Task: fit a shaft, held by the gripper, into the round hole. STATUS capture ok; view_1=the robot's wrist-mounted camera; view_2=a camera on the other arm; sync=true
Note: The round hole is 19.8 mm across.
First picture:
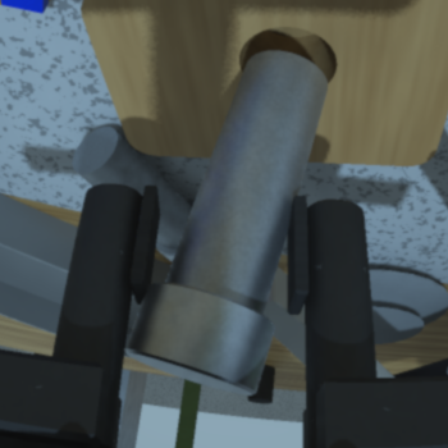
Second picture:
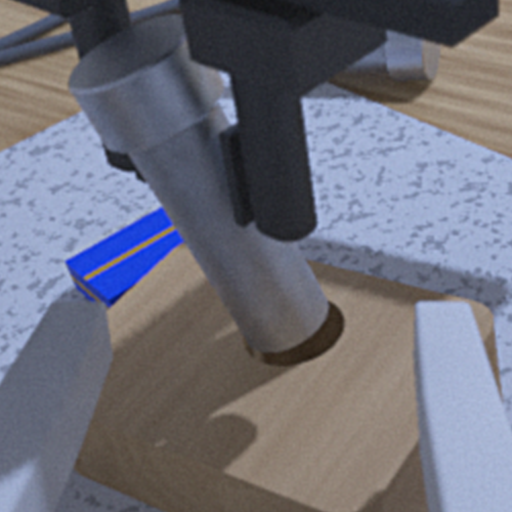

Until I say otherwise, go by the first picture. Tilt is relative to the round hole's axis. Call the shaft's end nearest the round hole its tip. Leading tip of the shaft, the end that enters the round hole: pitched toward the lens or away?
Toward the lens

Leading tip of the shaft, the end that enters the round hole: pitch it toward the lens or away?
Away
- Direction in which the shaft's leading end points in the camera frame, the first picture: [0.28, -0.85, 0.45]
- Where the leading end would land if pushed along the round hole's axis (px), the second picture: (290, 332)

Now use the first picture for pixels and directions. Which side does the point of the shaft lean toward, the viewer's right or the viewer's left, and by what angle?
The viewer's right, 11°
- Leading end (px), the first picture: (286, 79)
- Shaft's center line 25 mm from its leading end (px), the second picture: (227, 218)
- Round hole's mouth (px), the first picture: (287, 63)
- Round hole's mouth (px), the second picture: (293, 329)
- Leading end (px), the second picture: (286, 319)
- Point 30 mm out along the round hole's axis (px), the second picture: (259, 201)

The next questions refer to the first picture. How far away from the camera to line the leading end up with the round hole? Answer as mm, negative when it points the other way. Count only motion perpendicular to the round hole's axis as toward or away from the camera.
-1.0

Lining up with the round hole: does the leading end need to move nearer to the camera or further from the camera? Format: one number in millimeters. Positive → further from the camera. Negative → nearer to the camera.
-1.0
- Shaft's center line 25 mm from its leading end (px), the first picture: (250, 188)
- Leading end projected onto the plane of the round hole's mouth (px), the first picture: (287, 67)
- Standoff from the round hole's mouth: 3.3 mm
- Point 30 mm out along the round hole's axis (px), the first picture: (277, 189)

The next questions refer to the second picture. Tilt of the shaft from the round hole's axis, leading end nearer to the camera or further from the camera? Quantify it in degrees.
4° nearer

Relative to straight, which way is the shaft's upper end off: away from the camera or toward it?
Its upper end is off away from the camera.
